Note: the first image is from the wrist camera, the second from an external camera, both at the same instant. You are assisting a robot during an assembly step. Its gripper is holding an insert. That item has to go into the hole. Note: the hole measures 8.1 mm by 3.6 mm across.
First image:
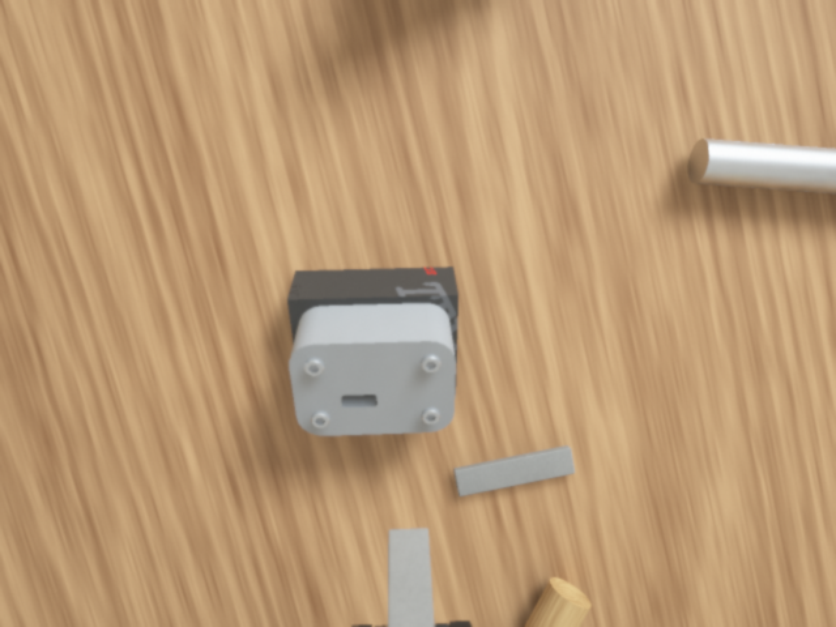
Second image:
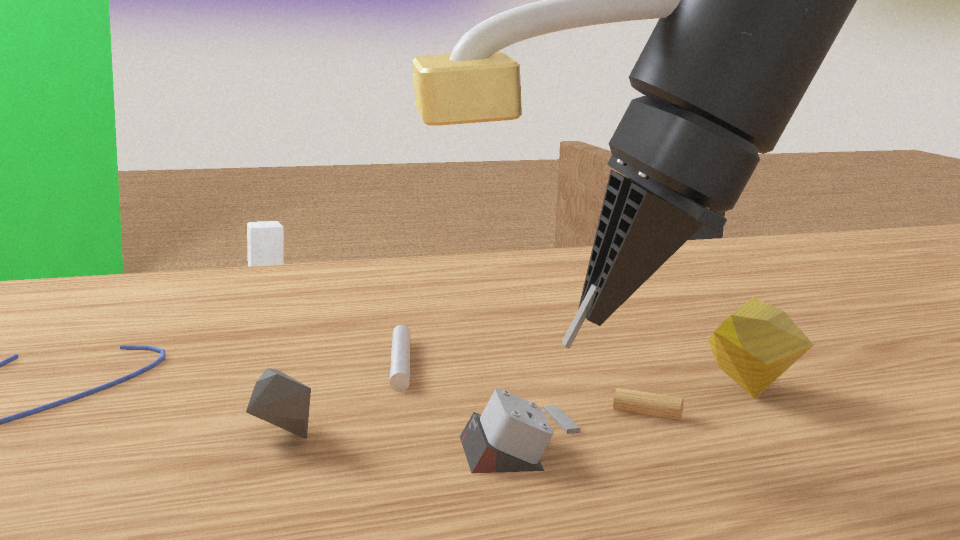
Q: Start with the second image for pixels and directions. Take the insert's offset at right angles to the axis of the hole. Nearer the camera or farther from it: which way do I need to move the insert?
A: Nearer the camera.

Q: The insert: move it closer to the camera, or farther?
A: Closer

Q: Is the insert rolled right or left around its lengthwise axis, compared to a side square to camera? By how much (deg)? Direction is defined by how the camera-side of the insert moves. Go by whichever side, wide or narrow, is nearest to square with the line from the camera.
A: Can't tell exactly from this view: somewhere between 8° right and 39° right. I'd look again from closer, or from another side.

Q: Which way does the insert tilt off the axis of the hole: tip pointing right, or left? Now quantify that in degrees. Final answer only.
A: 0°

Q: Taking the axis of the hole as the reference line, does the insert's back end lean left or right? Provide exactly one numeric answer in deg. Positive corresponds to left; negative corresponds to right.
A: 0

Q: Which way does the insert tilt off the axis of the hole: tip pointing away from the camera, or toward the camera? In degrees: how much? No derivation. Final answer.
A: 0°
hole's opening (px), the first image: [359, 401]
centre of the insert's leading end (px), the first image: [408, 532]
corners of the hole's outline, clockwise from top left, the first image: [340, 395], [376, 394], [377, 406], [341, 407]
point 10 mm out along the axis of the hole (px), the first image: [356, 431]
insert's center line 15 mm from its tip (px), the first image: [410, 610]
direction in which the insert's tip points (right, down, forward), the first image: [-0.04, -0.50, 0.86]
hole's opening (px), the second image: [530, 415]
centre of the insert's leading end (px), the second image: [565, 345]
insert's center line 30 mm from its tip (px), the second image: [595, 288]
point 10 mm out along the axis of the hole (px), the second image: [541, 397]
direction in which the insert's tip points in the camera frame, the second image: [-0.44, 0.88, 0.17]
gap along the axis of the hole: 35 mm
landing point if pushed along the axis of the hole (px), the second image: [531, 409]
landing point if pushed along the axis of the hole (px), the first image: [405, 407]
